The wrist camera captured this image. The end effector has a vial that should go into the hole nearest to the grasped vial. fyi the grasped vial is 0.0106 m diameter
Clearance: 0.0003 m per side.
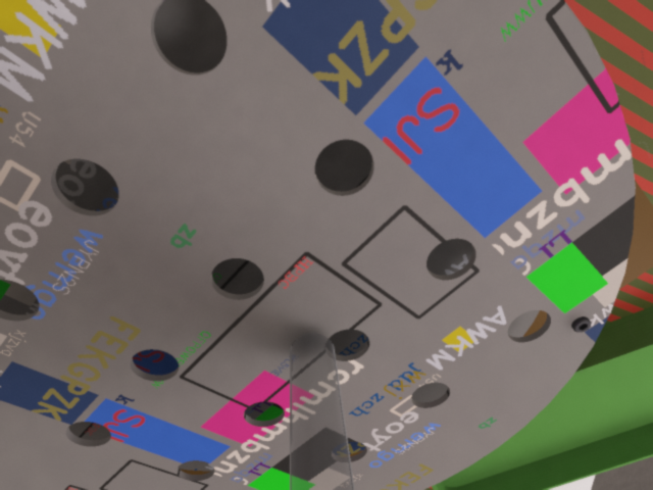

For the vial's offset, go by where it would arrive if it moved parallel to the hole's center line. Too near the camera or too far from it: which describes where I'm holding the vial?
Too near the camera.
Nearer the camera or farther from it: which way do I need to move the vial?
Farther from it.
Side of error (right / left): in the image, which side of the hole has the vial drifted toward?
Left
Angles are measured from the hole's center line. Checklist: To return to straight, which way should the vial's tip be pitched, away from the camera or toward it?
The tip should be pitched 6° toward the camera.
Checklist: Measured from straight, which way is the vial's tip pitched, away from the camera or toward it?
The tip is pitched 6° away from the camera.
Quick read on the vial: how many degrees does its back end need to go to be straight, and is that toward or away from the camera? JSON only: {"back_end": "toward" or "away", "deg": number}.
{"back_end": "away", "deg": 6}
